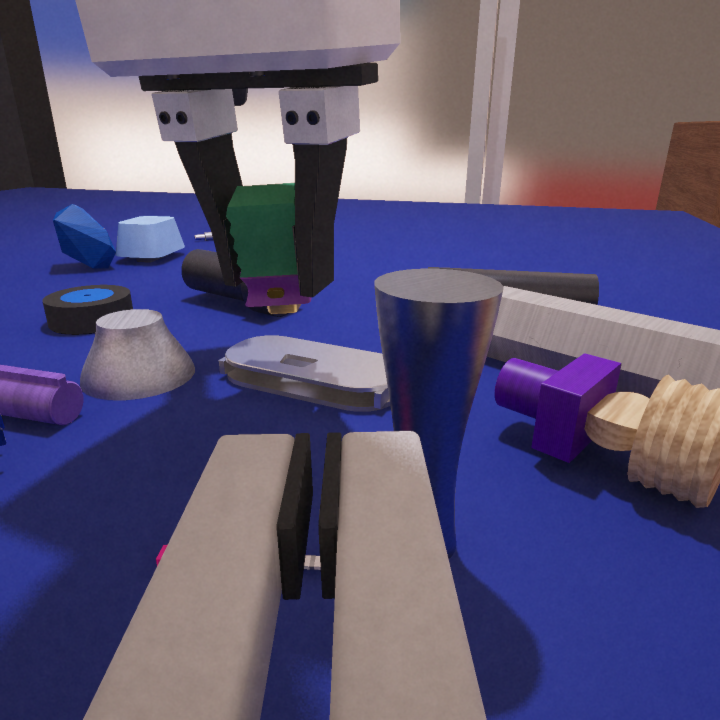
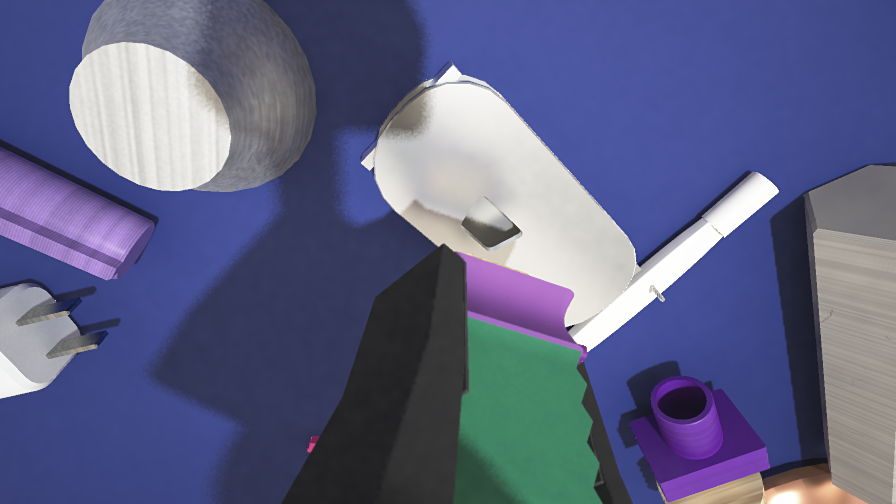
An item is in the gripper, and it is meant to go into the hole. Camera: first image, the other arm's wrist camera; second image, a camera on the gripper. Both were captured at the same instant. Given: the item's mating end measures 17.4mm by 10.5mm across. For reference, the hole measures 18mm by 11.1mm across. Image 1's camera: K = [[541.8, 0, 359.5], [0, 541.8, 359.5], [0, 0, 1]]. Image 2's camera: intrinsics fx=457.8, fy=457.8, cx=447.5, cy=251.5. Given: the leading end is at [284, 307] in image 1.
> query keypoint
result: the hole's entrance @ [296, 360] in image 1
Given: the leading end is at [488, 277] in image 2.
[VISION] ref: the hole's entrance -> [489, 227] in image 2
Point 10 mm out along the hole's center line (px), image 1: [296, 341]
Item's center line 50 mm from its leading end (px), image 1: [265, 200]
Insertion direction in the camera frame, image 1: [-0.01, 0.92, 0.39]
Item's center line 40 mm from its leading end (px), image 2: [485, 453]
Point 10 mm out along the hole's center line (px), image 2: [495, 245]
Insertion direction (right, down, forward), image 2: [-0.08, -0.51, 0.86]
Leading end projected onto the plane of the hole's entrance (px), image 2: [473, 224]
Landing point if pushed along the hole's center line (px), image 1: [286, 361]
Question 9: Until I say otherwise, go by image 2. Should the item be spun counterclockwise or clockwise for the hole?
Clockwise
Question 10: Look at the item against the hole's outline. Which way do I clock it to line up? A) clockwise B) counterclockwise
A
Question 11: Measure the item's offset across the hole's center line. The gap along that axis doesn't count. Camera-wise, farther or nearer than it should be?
Nearer
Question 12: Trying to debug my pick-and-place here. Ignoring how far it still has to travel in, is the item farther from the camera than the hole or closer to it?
Closer
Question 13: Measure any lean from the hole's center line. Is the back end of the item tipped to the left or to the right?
left
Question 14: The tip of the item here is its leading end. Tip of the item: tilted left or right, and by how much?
Right by 12°
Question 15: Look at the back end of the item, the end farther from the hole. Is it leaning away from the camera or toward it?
Away
